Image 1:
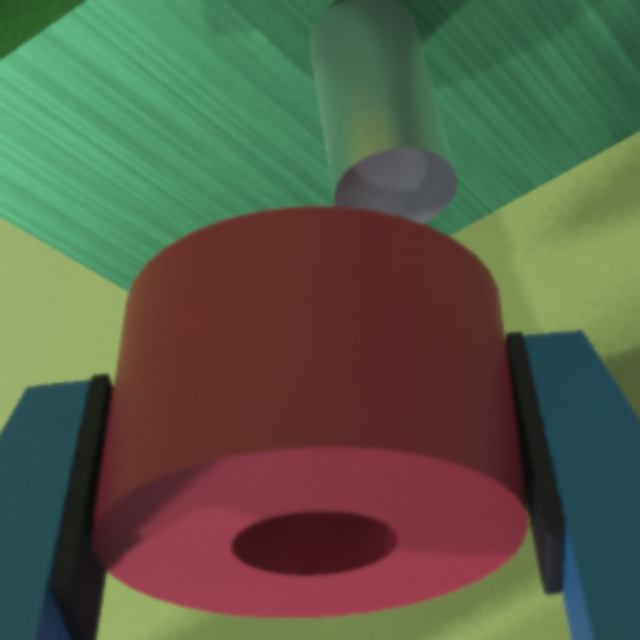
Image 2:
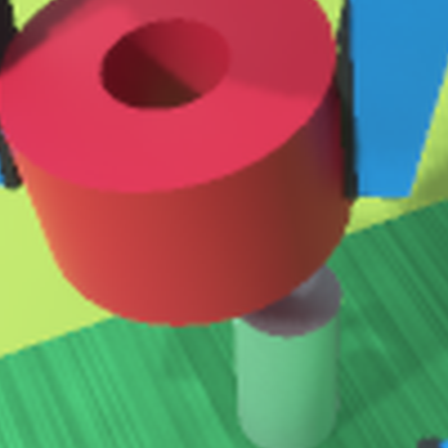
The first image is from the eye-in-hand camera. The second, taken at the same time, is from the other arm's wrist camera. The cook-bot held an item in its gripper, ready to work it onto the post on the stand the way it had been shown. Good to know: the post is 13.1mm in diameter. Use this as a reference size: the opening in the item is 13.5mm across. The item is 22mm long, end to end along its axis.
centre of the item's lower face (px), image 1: (316, 317)
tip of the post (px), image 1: (396, 191)
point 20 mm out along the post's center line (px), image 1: (430, 351)
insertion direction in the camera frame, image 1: [-0.19, -0.70, 0.68]
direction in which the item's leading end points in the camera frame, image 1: [-0.08, -0.74, 0.66]
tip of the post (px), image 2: (287, 293)
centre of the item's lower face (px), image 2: (200, 202)
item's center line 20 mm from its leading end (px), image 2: (168, 74)
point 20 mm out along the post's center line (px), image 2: (287, 178)
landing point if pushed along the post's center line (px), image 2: (206, 284)
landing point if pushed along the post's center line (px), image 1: (301, 202)
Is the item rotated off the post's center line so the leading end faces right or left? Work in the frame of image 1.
right
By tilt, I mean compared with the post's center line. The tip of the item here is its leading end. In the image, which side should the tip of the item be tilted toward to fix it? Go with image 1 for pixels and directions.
Left
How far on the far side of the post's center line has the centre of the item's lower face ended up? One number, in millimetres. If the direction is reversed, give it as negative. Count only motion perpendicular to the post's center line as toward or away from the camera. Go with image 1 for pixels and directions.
-1
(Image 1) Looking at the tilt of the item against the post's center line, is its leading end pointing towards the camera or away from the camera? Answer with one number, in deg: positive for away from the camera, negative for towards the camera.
-2
